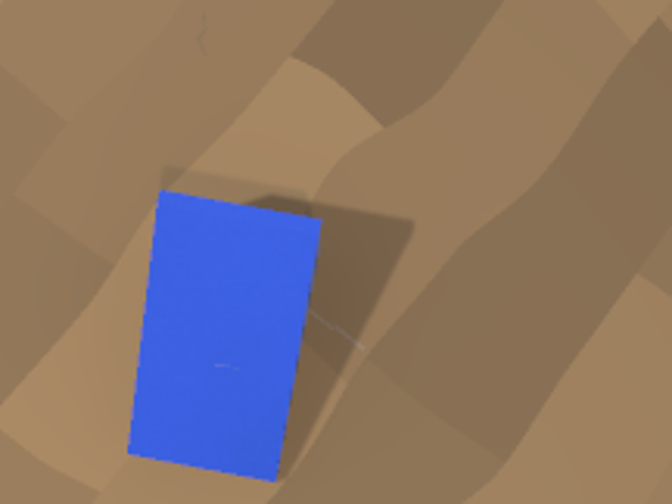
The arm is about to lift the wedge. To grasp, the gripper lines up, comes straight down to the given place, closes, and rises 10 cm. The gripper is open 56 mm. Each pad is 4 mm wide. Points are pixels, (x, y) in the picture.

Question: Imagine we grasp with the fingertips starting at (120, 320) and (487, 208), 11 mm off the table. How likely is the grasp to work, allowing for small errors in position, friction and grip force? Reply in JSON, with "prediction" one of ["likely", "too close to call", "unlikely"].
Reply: {"prediction": "likely"}
